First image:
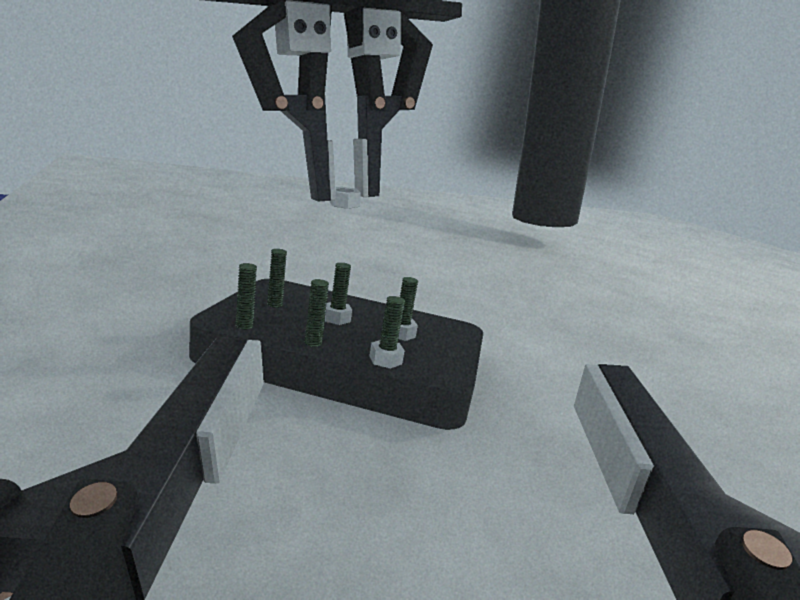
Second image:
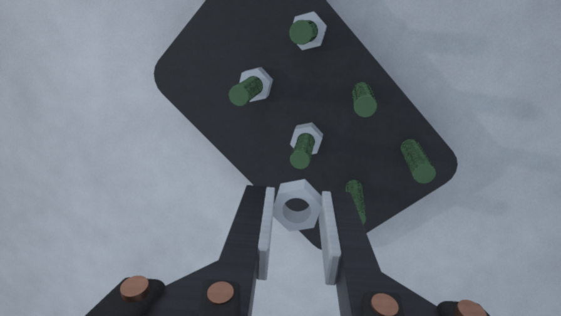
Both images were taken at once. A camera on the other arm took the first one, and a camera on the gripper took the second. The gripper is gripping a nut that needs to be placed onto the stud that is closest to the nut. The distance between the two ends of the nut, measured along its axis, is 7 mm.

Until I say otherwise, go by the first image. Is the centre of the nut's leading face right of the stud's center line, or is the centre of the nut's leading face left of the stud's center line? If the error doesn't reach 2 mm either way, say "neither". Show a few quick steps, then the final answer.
Leading end at [344, 204], stud at [343, 264]
Gap along the axis ≈ 28.8 mm
Pushed straight on, it lands at [337, 264]
Its miss has a component of 6.2 px left
Scale that way ≈ 2.08 px/mm
Offset = 6.2 / 2.08 = 3.0 mm
Answer: Left

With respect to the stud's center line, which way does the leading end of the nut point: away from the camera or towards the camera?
Away

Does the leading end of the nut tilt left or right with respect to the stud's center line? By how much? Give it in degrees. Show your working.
Leading end at [344, 204]
10 mm back along its center line: [345, 183]
If it were straight, that would be at [347, 183]
The difference has a component of 1.4 px left
At about 2.21 px/mm, that's 1.4 / 2.21 = 0.6 mm
Its tail end leans asin(0.6 / 10) = 3° that way, so its leading end points right
Answer: Right, 3°

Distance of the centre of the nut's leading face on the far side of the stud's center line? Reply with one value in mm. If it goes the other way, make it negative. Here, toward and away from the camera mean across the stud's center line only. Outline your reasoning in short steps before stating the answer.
The first image: leading end at [344, 204], stud at [343, 264]
The second image: leading end at [297, 199], stud at [299, 160]
Let g be the gap along the axis, d the offset away from the first image's camera, and s the offset to the right in the first image
s ≈ -3.0 mm
In the first image it looks 27.5 mm out along the axis: 0.96 g + 0.28 d = 27.5
In the second image it looks 11.7 mm out along the axis: 0.4 g + 0.89 d - 0.22 s = 11.7
Solving: g = 28.8 mm, d = -0.5 mm
Answer: -0.5

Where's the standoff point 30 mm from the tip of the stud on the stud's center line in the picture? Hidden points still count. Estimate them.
[351, 203]

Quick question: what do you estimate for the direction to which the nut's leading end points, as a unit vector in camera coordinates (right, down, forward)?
[-0.09, 0.91, 0.41]

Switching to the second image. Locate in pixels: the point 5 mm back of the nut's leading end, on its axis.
[296, 207]

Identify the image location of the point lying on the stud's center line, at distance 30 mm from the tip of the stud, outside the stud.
[287, 197]

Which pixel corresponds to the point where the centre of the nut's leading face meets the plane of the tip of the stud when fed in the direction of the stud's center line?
[307, 163]
